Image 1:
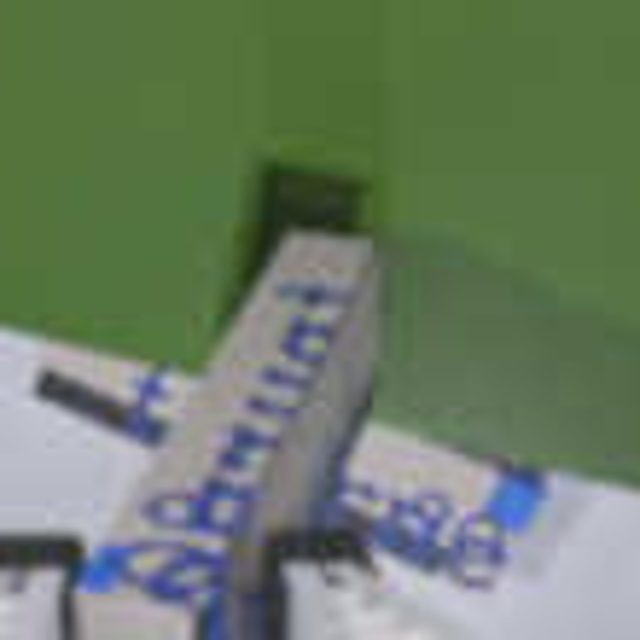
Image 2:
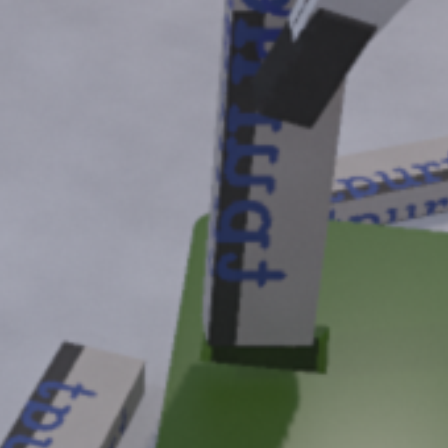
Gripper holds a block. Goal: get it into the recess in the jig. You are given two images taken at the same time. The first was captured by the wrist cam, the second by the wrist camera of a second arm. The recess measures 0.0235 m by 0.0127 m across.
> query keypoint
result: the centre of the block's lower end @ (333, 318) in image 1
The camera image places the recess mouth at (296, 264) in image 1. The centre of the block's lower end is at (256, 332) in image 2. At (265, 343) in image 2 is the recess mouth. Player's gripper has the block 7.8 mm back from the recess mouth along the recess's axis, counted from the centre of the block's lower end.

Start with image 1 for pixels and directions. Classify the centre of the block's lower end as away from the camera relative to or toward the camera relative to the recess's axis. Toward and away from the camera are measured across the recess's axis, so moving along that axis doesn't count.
Away
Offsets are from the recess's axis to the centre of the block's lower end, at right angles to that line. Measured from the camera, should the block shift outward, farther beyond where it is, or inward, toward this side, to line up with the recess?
Inward
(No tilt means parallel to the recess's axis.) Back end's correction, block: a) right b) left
a
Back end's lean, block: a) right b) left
b
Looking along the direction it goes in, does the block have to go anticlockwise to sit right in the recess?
No
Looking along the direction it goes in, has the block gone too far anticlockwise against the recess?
Yes
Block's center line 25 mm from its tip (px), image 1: (287, 411)
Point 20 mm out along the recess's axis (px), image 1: (273, 333)
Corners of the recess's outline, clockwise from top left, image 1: (266, 168), (364, 193), (324, 355), (230, 331)
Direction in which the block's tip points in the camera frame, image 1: [0.30, -0.46, 0.84]
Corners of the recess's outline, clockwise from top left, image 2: (214, 320), (320, 331), (318, 367), (209, 356)
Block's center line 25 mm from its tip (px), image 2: (266, 228)
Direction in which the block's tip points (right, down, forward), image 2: [-0.05, 0.77, 0.63]
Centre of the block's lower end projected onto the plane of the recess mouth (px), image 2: (253, 361)
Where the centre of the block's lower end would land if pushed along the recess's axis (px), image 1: (340, 291)
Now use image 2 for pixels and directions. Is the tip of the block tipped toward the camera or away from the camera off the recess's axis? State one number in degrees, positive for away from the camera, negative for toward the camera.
-5.4
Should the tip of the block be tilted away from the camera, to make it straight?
Yes
